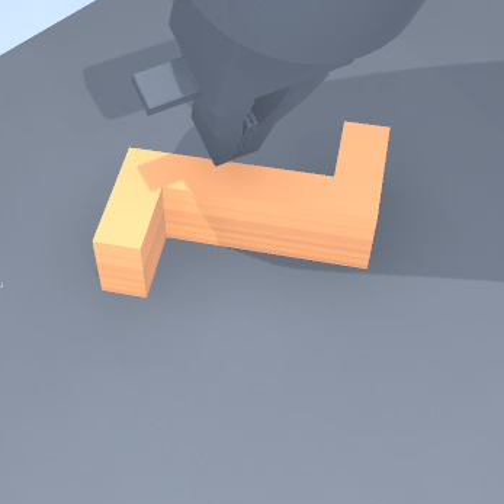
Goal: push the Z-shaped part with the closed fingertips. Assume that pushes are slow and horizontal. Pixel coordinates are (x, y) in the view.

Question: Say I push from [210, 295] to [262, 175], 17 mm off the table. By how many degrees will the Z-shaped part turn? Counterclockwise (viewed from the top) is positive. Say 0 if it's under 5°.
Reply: 0
